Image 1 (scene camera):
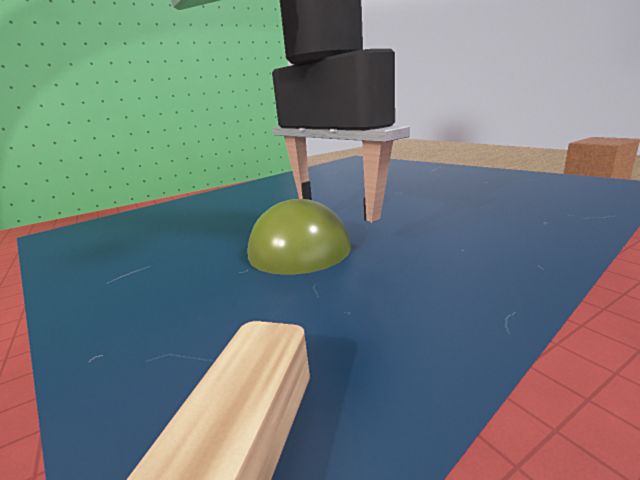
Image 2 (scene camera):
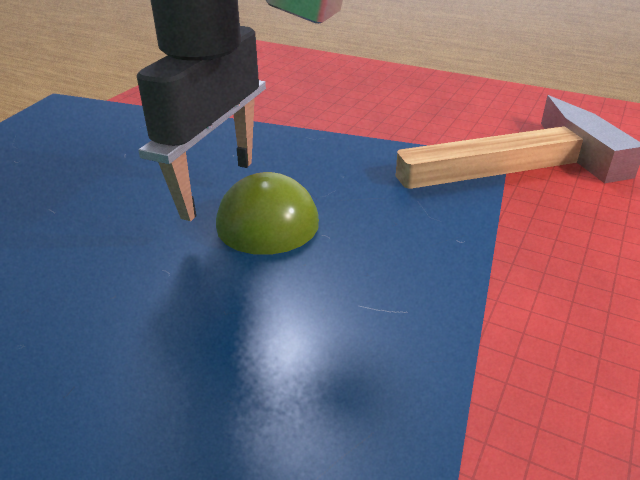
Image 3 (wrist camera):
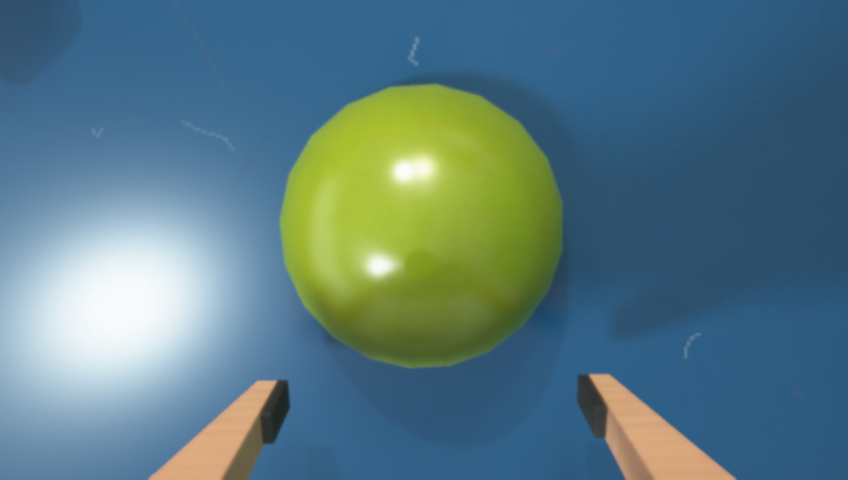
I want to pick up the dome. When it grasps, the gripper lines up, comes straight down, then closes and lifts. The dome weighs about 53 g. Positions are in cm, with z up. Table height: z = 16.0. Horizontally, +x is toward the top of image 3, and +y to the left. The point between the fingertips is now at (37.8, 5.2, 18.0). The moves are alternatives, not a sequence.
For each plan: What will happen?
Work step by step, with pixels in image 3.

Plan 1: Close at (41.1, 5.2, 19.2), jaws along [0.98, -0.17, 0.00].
Open fingertips: (402, 415) and (462, 96)
Their height above the table: 3.2 cm
Way in: clear.
The fingers overlap it by 0.3 cm from their tips.
They meet a corner or a slope.
That's too steep for friction to hold.
Answer: It slips out as the fingers close.

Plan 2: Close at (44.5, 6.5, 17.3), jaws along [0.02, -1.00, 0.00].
Open fingertips: (219, 97) and (527, 90)
Their height above the table: 1.3 cm
Way in: clear.
The fingers overlap it by 0.6 cm from their tips.
They only catch its edge, so the first finger pushes it aside.
Answer: A finger catches its edge, and pushes it aside.
